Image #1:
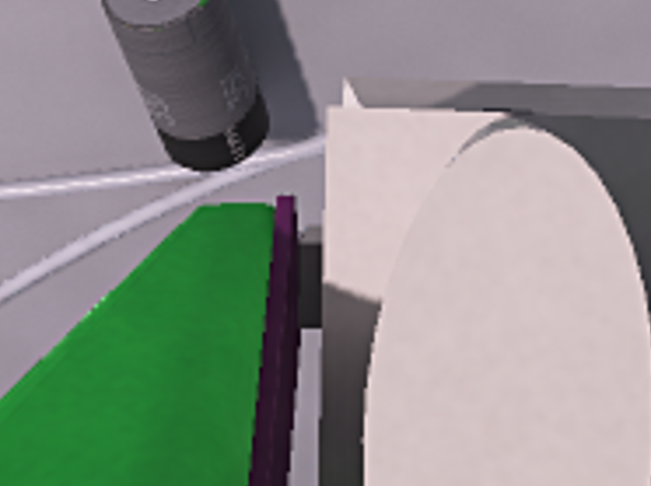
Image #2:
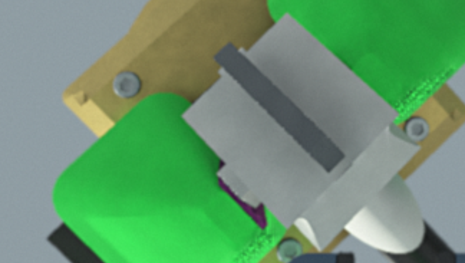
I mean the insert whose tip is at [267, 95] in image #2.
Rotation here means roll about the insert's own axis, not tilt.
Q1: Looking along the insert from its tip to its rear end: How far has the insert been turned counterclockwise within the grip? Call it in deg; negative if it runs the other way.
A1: 2
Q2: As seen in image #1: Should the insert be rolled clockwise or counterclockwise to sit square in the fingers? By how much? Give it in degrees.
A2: Counterclockwise, 2°
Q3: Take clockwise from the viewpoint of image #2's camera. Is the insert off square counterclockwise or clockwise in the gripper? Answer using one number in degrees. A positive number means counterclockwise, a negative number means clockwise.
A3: 2
